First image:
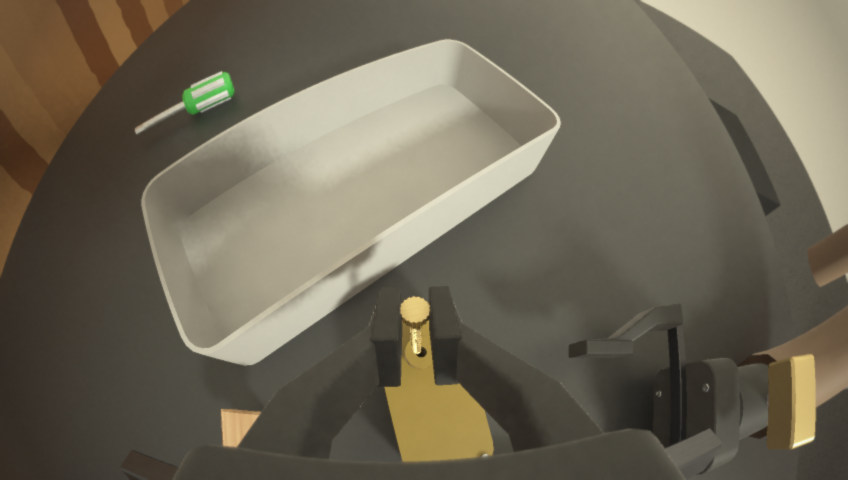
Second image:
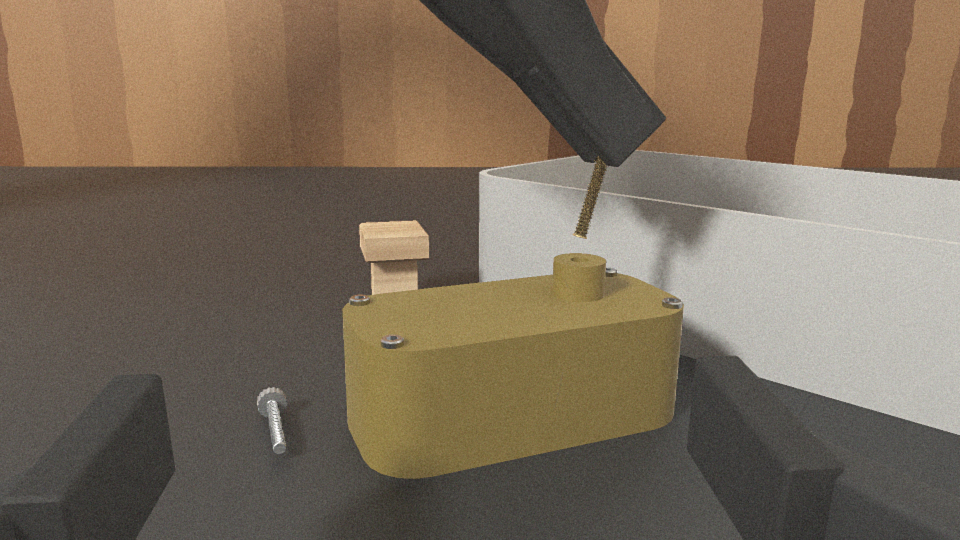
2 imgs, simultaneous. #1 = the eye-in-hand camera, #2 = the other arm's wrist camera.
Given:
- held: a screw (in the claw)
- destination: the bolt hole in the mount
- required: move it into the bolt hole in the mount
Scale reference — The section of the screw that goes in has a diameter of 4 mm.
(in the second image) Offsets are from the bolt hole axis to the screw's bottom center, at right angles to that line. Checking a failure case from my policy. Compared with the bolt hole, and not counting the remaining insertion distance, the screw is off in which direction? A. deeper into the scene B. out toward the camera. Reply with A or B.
A
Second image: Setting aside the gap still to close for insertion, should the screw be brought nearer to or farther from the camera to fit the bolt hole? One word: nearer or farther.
nearer
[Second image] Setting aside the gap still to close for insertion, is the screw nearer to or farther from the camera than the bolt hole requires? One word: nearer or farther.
farther
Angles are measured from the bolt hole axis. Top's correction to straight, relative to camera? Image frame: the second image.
10° toward the camera.
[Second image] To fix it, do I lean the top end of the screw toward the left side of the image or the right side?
Left side
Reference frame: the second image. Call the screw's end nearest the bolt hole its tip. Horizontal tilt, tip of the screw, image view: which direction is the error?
Left
